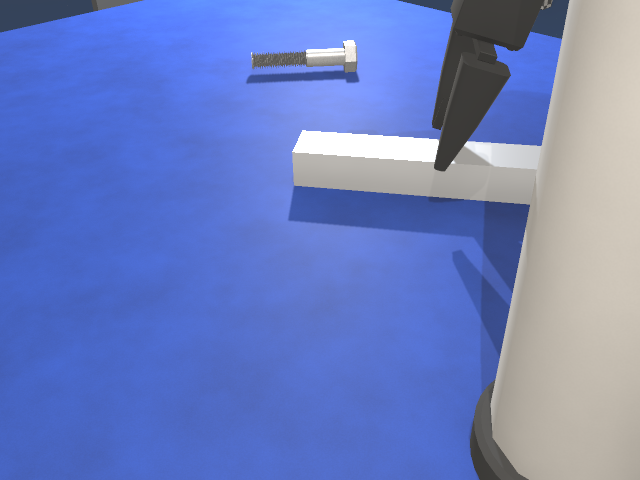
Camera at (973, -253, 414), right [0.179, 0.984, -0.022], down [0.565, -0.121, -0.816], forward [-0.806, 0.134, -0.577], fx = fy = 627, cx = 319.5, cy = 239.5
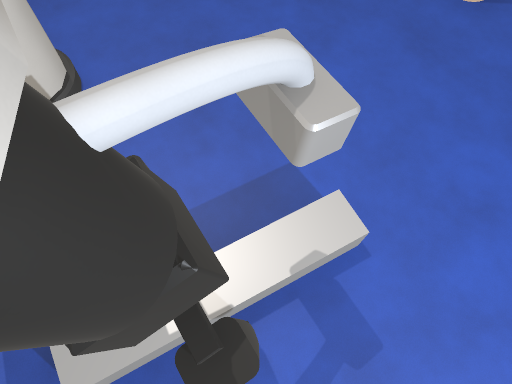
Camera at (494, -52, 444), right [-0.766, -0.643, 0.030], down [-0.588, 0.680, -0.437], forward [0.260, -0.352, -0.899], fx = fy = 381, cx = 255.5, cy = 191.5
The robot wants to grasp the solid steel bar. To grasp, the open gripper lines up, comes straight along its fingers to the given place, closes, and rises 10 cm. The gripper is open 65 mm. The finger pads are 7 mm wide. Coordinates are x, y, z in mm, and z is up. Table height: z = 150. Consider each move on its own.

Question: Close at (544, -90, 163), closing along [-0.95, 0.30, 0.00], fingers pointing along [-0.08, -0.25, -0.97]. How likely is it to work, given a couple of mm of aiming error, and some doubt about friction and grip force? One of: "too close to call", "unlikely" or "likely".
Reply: too close to call

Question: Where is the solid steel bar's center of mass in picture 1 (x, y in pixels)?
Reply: (433, 167)

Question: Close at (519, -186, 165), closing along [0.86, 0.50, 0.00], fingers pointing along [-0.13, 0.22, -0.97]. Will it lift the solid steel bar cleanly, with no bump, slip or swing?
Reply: No
